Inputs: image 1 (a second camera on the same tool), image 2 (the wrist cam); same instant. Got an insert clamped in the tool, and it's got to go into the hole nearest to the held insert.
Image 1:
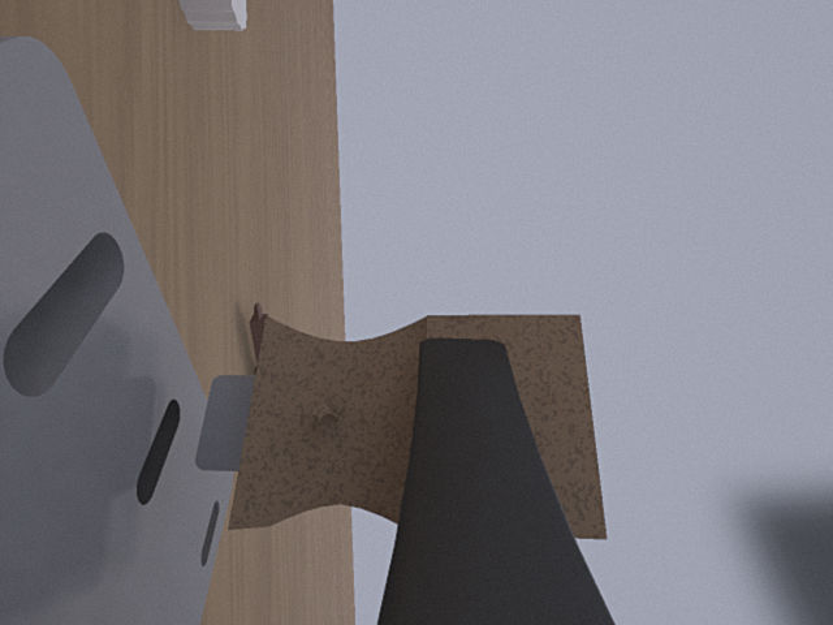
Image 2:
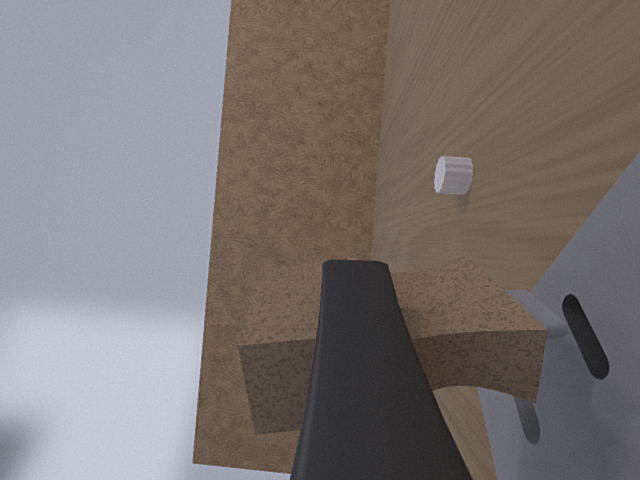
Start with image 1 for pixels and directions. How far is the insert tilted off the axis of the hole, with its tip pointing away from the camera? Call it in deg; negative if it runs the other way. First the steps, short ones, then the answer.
If it were straight, the insert would be seen about 70° from end-on
It's seen about 61° from end-on
Its rear end leans 70 - 61 = 9° towards the camera, so its tip points away from the camera
So: 9

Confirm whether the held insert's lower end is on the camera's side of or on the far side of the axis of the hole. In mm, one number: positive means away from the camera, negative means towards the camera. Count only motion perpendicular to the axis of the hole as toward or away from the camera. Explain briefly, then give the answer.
Image 1: tip at (208,420), hole at (160,447)
Image 2: tip at (542,311), hole at (583,333)
Let g be the gap along the axis, d the offset away from image 1's camera, and s the offset downward in image 1
s ≈ -4.5 mm
In image 1 it looks 7.9 mm out along the axis: 0.91 g + 0.41 d + 0.01 s = 7.9
In image 2 it looks -4.5 mm across the axis (down is positive): -0.93 d + 0.37 s = -4.5
Solving: g = 7.4 mm, d = 3.0 mm
So: 3.0

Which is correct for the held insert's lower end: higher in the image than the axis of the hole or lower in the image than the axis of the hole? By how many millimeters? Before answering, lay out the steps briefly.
Tip at (208,420), hole at (160,447)
Gap along the axis ≈ 7.3 mm
Pushed straight in, it lands at (170,422)
Its miss has a component of 24.6 px up in the image
Scale that way ≈ 5.46 px/mm
Offset = 24.6 / 5.46 = 4.5 mm
So: higher, 4.5 mm

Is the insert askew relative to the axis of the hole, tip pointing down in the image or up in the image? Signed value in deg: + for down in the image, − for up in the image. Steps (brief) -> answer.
Tip at (208,420)
50 mm back along its center line: (465,425)
If it were straight, that would be at (461,406)
The difference has a component of 19.8 px down in the image
At about 5.26 px/mm, that's 19.8 / 5.26 = 3.8 mm
Its rear end leans asin(3.8 / 50) = 4° that way, so its tip points up in the image
So: -4

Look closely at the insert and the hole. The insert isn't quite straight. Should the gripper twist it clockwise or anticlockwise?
clockwise

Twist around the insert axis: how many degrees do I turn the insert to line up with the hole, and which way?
26°, clockwise

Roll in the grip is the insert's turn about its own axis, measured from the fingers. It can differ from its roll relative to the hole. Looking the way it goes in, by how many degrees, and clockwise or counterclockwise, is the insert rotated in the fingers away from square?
It's rotated 24° counterclockwise away from square.

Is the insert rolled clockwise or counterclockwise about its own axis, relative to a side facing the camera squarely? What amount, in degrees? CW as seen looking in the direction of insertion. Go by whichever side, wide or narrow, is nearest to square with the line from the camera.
clockwise, 9°
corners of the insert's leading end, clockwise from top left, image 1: (213,375), (222,380), (204,467), (193,466)
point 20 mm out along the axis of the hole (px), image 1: (270,441)
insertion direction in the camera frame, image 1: [-1.00, 0.04, -0.08]
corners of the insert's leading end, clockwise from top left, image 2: (523,287), (568,324), (565,339), (521,300)
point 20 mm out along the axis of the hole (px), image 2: (496,326)
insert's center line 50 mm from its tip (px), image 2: (340,330)
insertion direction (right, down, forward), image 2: [1.00, 0.08, -0.04]
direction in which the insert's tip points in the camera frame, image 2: [1.00, -0.09, 0.00]
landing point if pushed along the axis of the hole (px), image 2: (573,313)

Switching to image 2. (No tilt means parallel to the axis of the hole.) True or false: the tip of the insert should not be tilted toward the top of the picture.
True

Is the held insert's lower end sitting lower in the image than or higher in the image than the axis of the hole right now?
higher

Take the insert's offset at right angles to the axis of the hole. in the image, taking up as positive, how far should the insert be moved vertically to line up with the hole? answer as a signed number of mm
-4.5 mm
